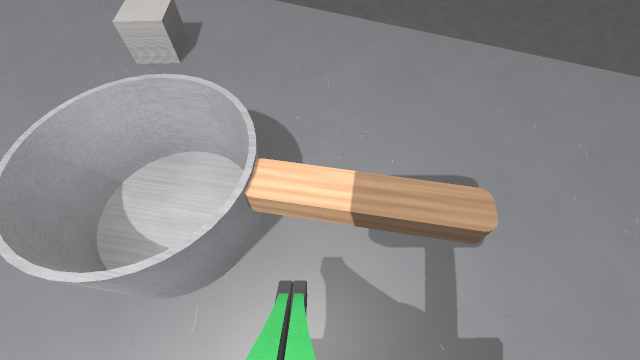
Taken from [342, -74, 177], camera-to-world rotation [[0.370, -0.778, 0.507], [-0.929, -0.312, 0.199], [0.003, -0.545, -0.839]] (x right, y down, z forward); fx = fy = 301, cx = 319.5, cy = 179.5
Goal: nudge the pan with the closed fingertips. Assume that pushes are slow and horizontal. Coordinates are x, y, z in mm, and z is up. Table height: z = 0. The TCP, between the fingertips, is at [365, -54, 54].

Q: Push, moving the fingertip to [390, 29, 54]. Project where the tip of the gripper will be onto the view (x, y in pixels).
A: [159, 173]

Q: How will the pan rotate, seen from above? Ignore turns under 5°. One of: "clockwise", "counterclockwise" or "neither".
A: neither
